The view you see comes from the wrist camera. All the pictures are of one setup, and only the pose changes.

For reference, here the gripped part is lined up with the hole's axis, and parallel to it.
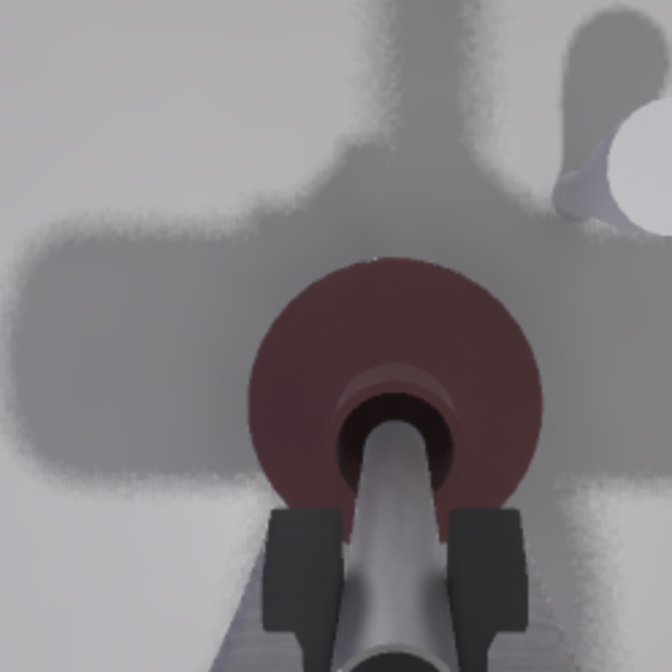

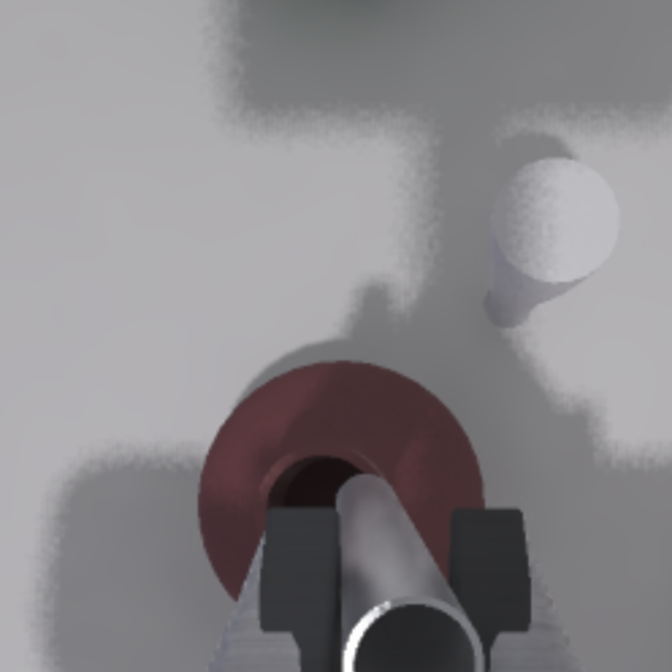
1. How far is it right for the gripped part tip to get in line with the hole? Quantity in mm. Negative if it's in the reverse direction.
-8.1

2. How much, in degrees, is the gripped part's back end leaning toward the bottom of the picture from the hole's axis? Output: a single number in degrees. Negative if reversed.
+4
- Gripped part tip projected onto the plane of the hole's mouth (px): [367, 503]
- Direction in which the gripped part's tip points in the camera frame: [-0.06, -0.02, 1.00]

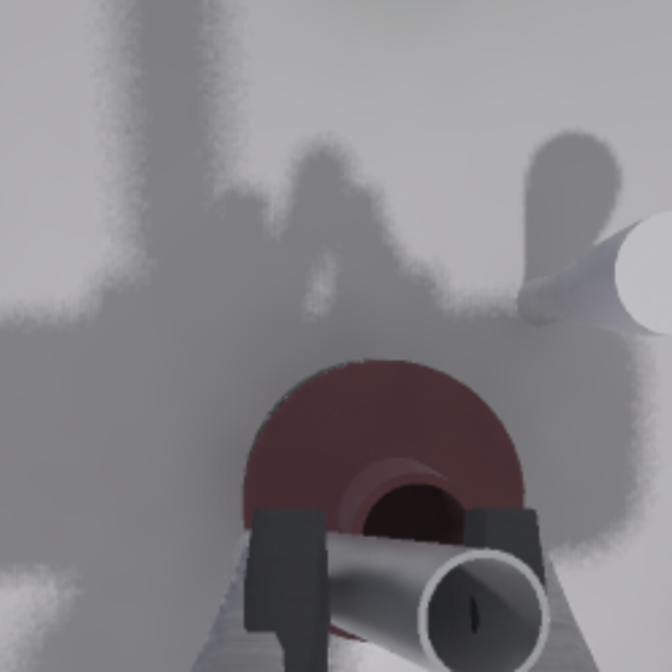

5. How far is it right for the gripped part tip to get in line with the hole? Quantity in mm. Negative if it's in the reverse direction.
+27.3

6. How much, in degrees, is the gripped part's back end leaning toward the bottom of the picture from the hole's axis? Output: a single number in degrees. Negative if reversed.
-7
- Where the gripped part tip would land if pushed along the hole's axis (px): [264, 546]
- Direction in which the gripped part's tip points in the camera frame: [-0.25, 0.09, 0.96]

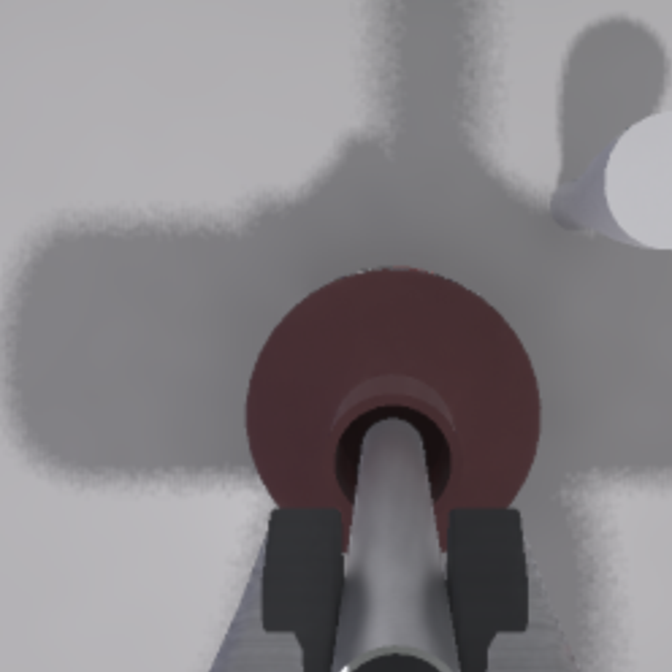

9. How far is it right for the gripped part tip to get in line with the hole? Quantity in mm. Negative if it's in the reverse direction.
+0.1

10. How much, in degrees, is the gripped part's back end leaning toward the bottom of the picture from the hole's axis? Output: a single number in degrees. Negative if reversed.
0
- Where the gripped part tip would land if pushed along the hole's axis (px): [392, 448]
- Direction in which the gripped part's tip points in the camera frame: [0.00, -0.13, 0.99]

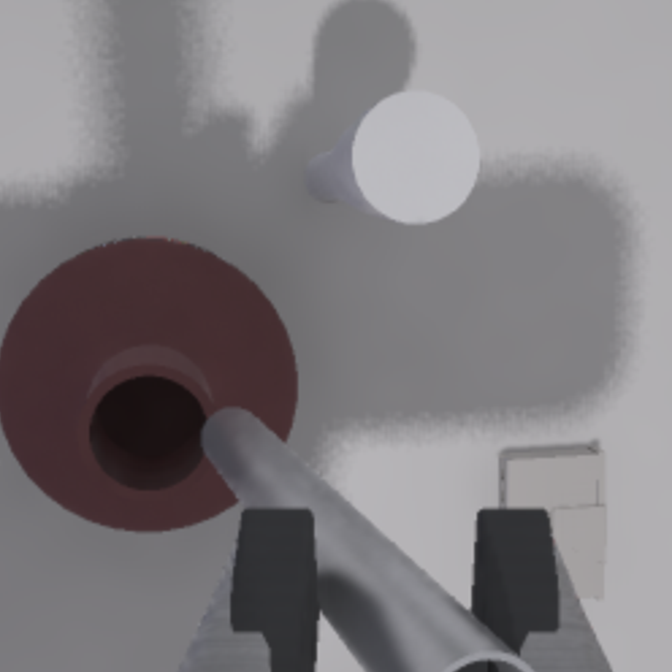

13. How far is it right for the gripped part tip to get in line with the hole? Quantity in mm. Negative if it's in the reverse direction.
-13.6

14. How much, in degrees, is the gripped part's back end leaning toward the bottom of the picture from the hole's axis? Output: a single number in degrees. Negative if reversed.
+1
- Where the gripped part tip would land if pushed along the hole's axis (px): [229, 428]
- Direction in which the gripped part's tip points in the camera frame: [-0.30, -0.16, 0.94]

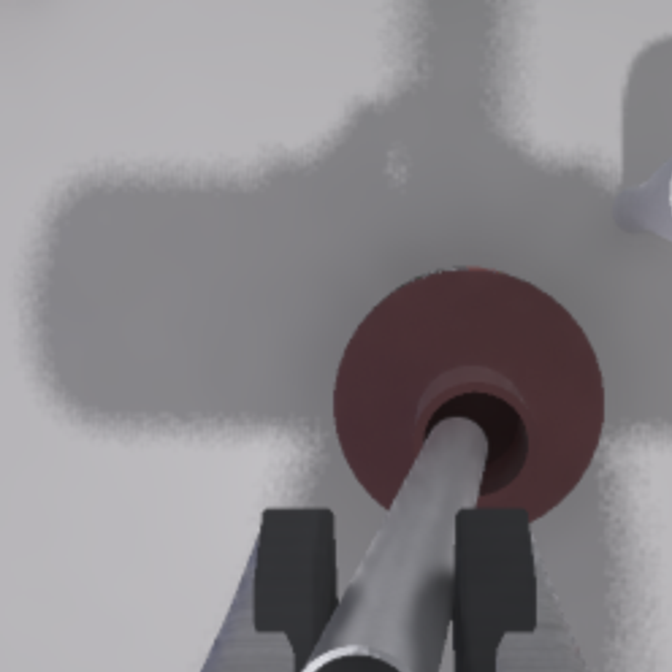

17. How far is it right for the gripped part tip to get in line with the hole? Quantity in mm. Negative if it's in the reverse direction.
+3.9

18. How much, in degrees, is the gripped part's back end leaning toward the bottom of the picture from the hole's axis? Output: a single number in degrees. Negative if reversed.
0
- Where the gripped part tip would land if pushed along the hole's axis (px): [455, 425]
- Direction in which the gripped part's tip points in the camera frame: [0.12, -0.14, 0.98]

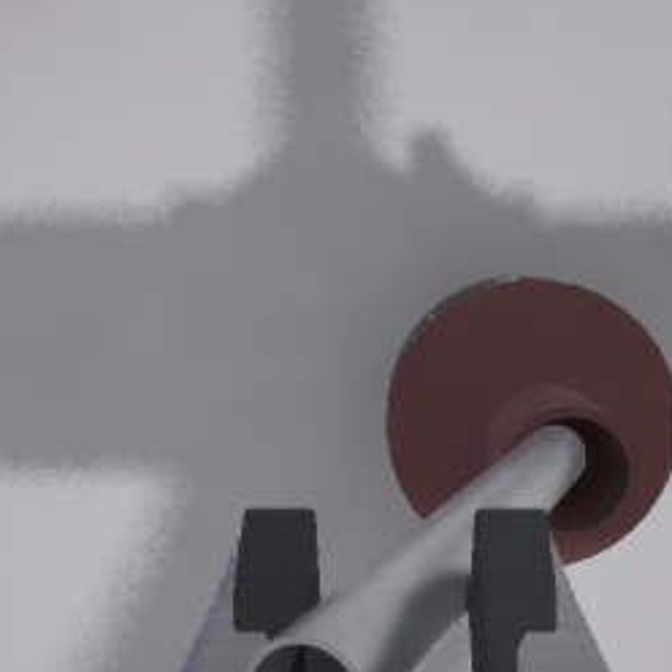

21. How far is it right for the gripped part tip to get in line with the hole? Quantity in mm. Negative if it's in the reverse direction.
+3.6

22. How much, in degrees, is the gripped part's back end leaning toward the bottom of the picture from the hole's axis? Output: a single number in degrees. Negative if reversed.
0
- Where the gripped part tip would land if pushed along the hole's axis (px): [550, 450]
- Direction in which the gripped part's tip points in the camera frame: [0.30, -0.12, 0.95]

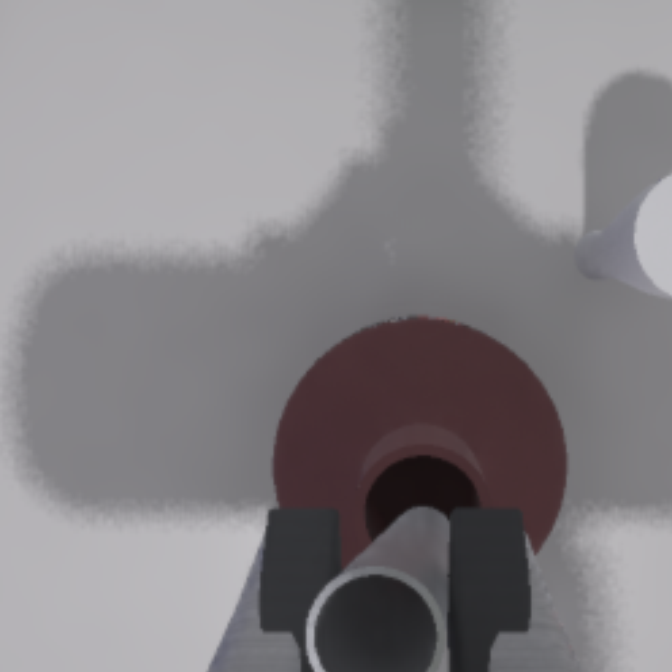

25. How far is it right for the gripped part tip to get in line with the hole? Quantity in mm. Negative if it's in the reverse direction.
0.0

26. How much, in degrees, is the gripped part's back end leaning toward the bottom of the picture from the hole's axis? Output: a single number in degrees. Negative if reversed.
-8
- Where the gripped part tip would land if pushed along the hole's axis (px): [422, 535]
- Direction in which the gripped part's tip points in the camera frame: [0.05, 0.05, 1.00]
